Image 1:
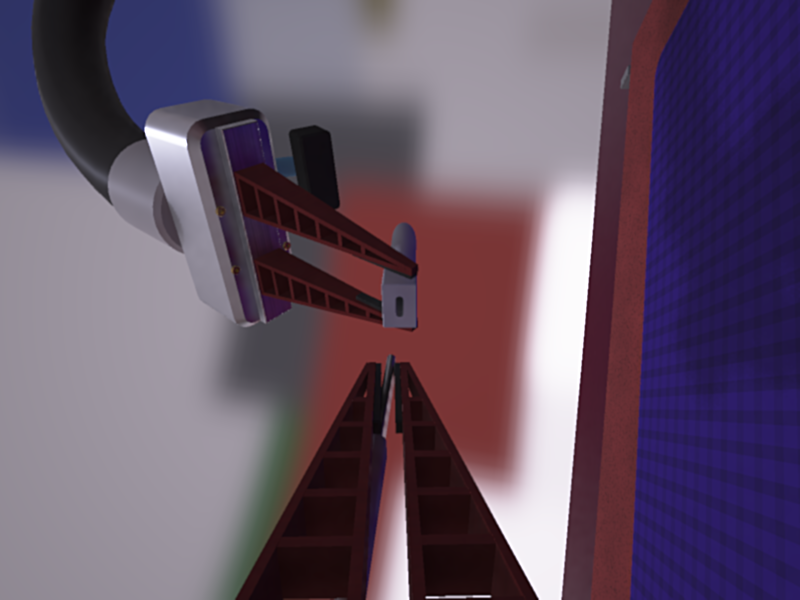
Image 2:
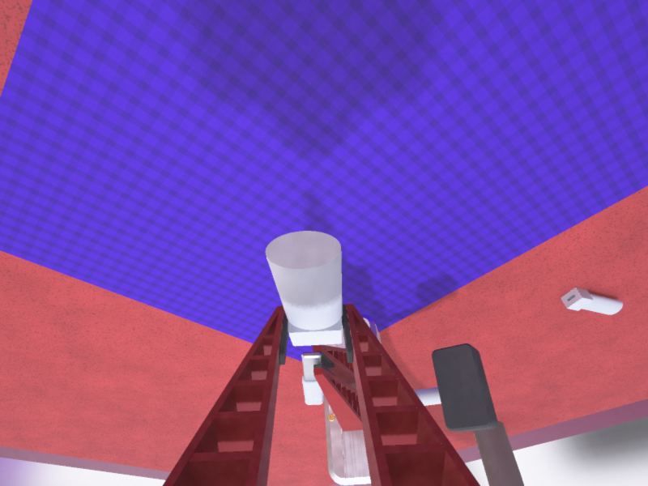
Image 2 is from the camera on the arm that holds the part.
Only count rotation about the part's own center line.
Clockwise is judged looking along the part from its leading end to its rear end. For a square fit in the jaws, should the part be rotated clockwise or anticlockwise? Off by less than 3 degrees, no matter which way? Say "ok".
ok
